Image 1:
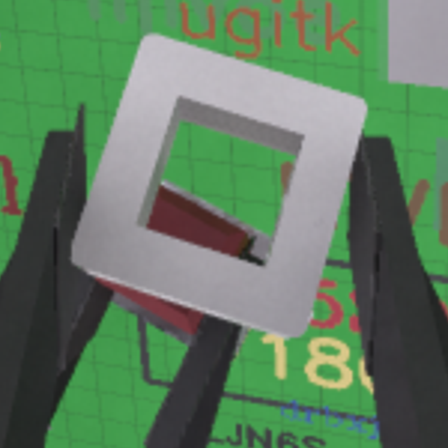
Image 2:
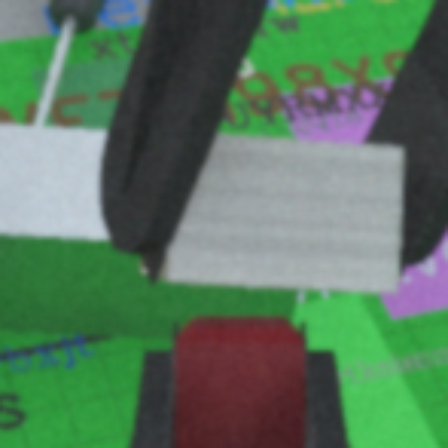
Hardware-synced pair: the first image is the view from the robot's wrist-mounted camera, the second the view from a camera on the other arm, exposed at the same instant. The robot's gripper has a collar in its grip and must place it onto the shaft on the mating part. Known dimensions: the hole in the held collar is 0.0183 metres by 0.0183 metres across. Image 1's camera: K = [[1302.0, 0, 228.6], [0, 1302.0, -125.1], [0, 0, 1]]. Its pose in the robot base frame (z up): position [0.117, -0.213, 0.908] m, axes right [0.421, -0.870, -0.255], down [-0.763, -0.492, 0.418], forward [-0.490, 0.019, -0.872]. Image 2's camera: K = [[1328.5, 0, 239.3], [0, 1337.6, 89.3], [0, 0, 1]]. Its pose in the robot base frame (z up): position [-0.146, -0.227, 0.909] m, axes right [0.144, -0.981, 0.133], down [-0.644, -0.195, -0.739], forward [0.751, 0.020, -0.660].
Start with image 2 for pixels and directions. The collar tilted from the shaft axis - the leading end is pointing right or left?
left
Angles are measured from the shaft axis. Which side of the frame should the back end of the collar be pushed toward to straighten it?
Left
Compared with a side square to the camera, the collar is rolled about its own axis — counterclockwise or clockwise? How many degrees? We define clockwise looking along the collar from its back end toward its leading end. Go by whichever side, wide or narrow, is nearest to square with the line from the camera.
counterclockwise, 12.0 degrees
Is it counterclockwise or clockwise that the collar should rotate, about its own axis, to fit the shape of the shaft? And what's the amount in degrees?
clockwise, 10.9 degrees
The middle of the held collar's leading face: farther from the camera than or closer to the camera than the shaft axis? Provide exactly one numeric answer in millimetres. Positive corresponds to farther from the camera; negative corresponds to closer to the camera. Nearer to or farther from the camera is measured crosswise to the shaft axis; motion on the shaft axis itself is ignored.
11
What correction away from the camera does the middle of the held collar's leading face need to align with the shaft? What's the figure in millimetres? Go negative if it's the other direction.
-11
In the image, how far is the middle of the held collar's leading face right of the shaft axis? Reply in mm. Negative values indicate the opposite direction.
3
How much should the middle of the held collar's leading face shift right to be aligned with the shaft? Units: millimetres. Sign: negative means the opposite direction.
-3
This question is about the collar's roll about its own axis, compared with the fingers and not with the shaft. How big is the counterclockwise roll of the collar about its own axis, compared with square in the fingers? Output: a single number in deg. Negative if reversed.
-16.4
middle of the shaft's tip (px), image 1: [169, 254]
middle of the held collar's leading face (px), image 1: [219, 196]
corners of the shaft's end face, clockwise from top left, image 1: [152, 194], [227, 235], [186, 316], [110, 273]
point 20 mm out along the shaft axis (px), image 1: [155, 244]
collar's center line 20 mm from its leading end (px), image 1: [221, 180]
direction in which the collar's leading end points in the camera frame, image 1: [-0.02, 0.34, 0.94]
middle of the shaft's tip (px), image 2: [239, 321]
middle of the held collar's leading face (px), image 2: [261, 282]
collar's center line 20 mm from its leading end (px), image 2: [268, 147]
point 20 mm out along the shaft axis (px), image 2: [239, 177]
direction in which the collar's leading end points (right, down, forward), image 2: [-0.06, 0.99, -0.11]
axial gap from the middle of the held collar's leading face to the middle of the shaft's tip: 5 mm
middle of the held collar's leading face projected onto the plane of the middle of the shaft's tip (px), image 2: [261, 313]
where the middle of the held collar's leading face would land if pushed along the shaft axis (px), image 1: [221, 199]
